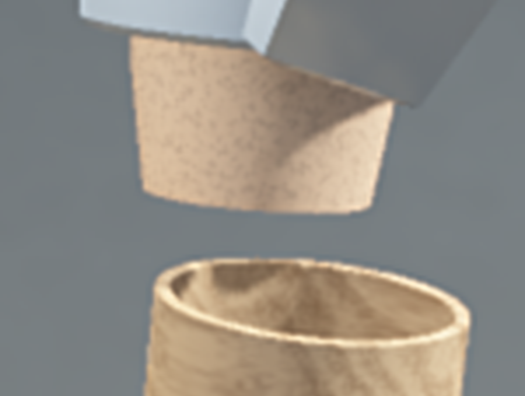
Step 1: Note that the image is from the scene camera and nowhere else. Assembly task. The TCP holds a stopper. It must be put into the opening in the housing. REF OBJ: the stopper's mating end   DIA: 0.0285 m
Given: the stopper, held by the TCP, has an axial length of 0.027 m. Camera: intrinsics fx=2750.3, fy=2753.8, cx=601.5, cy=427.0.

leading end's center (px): (257, 195)
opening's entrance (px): (313, 299)
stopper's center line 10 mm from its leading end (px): (263, 102)
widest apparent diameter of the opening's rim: 288 px
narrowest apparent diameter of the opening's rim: 73 px
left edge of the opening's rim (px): (169, 284)
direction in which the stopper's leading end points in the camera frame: [-0.09, 0.97, 0.20]
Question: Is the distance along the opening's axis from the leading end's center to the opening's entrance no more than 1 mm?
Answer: no
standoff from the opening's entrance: 5 mm
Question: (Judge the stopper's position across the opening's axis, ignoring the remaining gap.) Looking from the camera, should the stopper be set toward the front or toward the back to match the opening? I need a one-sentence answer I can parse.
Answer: It should be set toward the front.
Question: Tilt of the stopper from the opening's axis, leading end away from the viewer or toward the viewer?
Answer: toward
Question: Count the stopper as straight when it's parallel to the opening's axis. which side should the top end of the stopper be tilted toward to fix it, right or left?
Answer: right
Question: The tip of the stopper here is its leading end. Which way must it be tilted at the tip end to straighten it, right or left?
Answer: left
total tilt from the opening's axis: 5°
